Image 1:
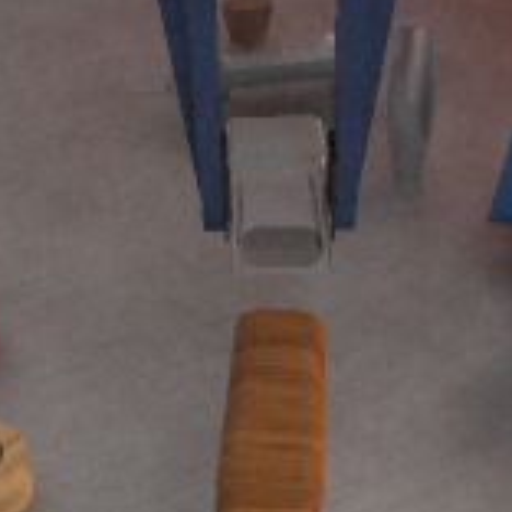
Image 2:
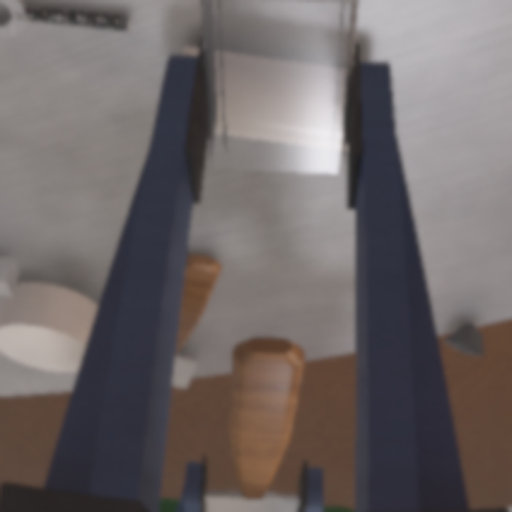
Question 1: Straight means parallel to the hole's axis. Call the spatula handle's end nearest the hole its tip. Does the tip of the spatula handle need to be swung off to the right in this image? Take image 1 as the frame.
No.
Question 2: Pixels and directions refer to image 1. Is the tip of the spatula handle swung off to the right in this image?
Yes.
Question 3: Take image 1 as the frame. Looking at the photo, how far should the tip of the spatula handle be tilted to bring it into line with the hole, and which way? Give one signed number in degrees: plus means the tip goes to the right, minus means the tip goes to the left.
-3.2°
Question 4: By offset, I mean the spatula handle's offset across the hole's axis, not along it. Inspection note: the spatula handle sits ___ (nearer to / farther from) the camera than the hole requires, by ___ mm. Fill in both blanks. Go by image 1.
Nearer to, 11.3 mm
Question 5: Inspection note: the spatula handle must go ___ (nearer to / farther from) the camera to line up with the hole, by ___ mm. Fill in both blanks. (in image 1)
Farther from, 11.3 mm
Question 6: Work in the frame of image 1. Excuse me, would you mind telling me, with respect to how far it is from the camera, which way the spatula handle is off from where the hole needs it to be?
Too near the camera
